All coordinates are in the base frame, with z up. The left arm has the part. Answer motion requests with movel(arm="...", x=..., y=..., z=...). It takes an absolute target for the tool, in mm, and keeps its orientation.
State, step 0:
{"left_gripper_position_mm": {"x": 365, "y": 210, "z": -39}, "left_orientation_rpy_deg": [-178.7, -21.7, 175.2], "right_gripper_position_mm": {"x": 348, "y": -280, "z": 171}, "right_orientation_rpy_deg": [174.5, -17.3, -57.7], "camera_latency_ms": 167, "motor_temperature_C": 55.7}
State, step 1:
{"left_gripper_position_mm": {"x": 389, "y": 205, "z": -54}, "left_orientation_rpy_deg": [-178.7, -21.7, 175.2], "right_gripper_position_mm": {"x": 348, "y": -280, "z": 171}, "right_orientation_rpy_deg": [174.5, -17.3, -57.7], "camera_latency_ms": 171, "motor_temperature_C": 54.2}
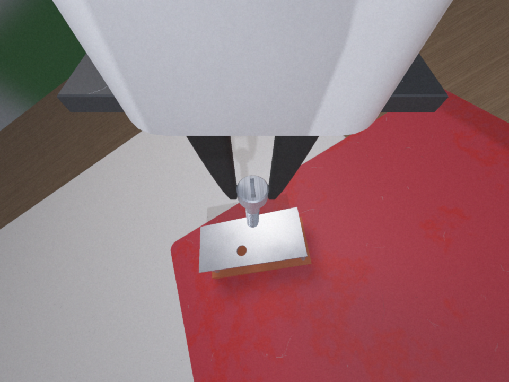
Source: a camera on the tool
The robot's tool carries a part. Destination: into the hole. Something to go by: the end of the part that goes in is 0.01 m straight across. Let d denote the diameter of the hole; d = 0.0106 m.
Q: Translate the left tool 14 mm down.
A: movel(arm="left", x=389, y=205, z=-68)
